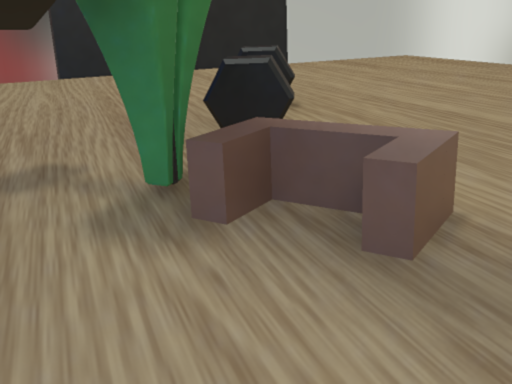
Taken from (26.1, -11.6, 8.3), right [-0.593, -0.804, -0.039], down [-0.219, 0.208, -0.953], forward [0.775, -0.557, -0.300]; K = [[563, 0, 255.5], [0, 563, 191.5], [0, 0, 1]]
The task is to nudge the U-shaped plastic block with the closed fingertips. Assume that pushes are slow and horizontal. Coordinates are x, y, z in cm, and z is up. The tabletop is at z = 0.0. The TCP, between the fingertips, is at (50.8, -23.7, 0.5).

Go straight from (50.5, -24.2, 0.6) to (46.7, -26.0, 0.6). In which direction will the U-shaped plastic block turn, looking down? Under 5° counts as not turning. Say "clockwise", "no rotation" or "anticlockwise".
no rotation
